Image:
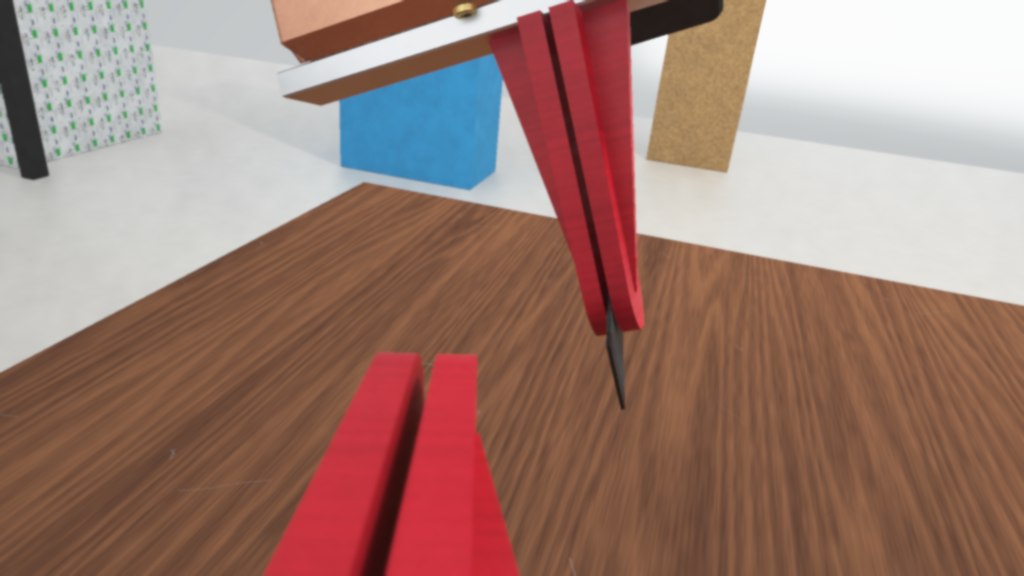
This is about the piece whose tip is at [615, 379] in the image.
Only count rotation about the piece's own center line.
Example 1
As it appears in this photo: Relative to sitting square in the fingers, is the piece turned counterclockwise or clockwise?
Clockwise
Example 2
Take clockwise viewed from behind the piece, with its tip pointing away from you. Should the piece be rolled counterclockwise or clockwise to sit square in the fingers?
Clockwise
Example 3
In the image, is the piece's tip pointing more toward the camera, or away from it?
Toward
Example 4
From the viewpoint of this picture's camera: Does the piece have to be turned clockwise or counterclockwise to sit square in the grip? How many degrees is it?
5° counterclockwise
